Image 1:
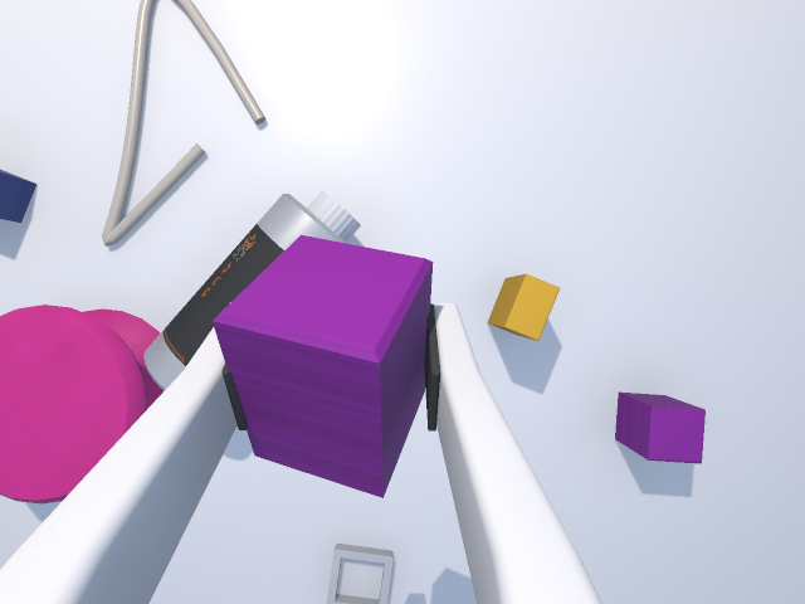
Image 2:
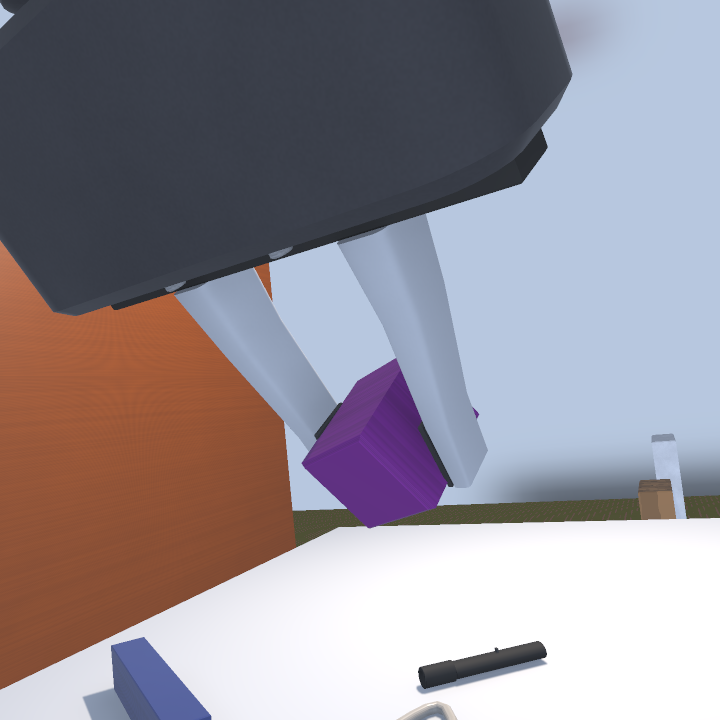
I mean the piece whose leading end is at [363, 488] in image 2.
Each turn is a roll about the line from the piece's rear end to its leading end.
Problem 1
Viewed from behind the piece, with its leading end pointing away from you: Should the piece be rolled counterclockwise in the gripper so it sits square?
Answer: yes

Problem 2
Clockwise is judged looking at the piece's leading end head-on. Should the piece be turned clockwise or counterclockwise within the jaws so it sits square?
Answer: clockwise

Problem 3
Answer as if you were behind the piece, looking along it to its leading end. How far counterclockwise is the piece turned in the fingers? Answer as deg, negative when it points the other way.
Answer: -18.8

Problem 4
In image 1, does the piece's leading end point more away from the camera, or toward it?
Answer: away
